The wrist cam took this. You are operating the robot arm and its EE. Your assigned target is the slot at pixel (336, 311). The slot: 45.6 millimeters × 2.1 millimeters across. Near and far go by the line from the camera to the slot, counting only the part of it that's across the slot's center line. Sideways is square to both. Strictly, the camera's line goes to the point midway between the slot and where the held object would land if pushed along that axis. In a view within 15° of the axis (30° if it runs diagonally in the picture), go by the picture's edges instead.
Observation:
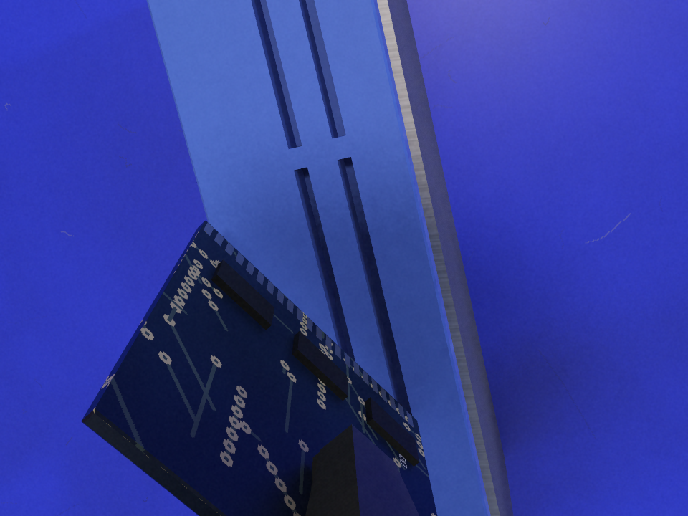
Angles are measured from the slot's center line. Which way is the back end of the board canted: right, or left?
It's canted right.

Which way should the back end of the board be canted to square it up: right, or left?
It should be canted left.

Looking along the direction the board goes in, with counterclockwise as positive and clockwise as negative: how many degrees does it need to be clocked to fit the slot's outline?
-29°

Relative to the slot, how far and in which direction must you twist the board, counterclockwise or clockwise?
Twist it 29° clockwise.

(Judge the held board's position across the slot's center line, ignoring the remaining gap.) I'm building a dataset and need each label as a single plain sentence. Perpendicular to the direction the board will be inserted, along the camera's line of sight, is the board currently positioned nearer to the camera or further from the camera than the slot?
It is positioned further from the camera.

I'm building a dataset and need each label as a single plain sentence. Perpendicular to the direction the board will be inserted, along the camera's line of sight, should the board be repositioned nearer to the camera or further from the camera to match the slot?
It should be repositioned nearer to the camera.

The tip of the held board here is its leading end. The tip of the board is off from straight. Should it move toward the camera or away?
away

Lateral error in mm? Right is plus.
-2 mm
